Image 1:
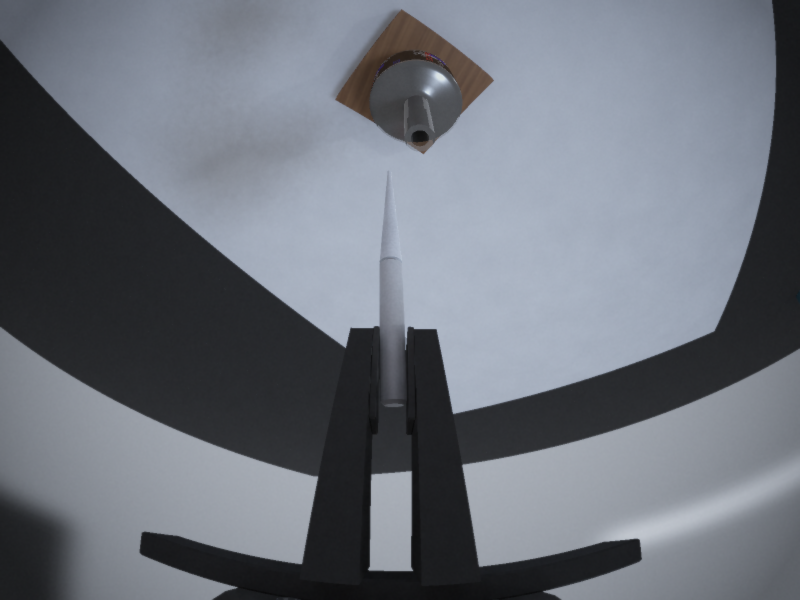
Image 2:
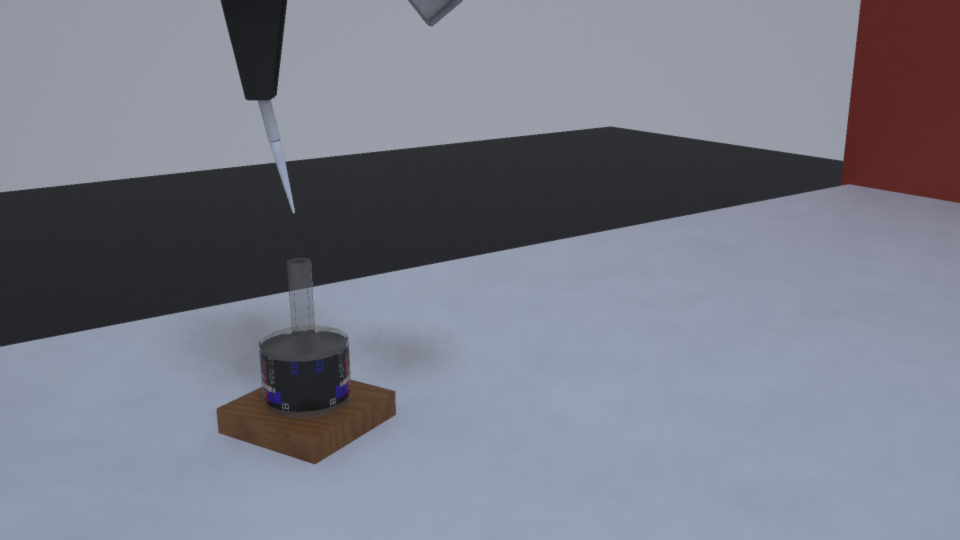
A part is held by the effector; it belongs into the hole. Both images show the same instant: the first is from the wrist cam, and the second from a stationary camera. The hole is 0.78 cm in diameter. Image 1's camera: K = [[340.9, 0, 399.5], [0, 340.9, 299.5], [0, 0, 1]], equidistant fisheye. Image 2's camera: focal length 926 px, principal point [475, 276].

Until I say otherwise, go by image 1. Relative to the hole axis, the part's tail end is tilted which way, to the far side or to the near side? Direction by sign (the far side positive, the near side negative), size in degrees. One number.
11

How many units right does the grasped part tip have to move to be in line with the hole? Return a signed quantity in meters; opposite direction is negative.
0.0124

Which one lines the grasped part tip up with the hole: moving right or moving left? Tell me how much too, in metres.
0.0124 m right

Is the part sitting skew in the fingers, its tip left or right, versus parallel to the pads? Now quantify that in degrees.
2° left

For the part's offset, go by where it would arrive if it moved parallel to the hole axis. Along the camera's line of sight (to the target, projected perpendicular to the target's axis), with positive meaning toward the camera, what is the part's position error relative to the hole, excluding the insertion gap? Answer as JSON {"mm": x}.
{"mm": -2.3}

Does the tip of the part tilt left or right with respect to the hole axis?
Left
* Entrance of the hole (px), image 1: [419, 138]
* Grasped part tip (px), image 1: [389, 171]
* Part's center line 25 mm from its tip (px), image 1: [390, 221]
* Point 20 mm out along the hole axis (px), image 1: [422, 159]
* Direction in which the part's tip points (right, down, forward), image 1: [-0.03, -0.88, 0.46]
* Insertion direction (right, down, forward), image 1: [0.00, -0.78, 0.62]
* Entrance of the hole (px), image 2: [299, 261]
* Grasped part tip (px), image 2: [293, 212]
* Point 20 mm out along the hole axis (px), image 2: [296, 226]
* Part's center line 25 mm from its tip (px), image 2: [282, 170]
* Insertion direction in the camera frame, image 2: [0.01, 0.96, 0.29]
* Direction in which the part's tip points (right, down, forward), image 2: [0.19, 0.93, 0.32]
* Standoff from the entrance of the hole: 0.0249 m
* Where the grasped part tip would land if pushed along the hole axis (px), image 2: [296, 255]
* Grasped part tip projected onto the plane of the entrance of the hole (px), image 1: [391, 143]
